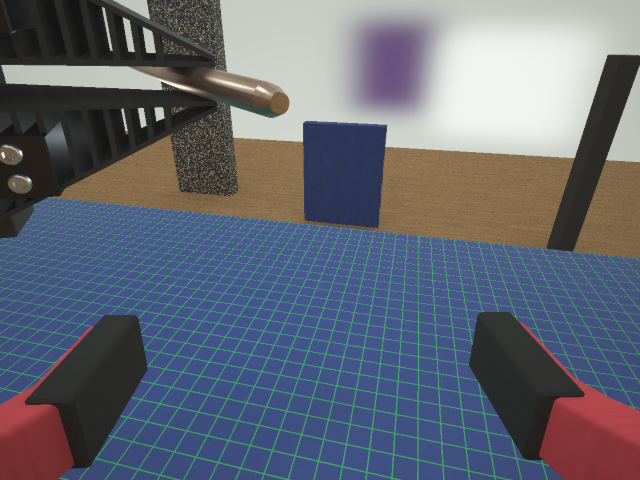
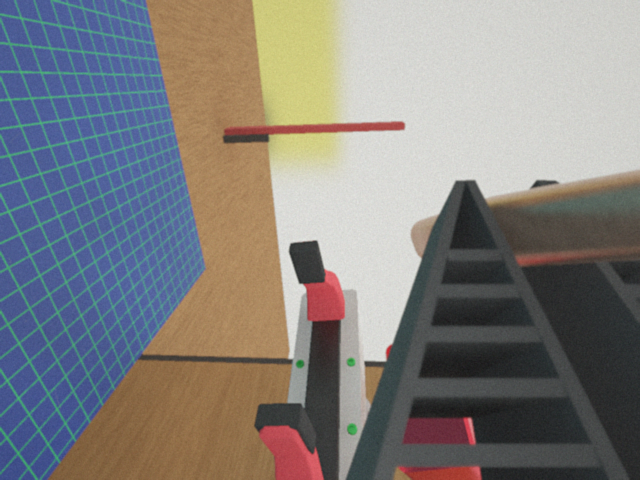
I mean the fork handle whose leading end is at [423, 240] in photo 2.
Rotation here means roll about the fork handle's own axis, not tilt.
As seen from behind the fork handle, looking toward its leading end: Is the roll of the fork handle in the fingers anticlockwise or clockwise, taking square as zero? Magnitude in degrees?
Anticlockwise, 20 degrees
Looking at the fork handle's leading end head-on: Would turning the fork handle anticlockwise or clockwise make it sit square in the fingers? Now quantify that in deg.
Anticlockwise, 20 degrees
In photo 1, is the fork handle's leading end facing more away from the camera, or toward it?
Toward
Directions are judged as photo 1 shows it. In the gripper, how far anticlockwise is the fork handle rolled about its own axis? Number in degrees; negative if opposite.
-20
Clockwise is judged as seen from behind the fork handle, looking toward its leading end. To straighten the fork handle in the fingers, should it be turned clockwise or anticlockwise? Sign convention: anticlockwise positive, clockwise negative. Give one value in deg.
-20
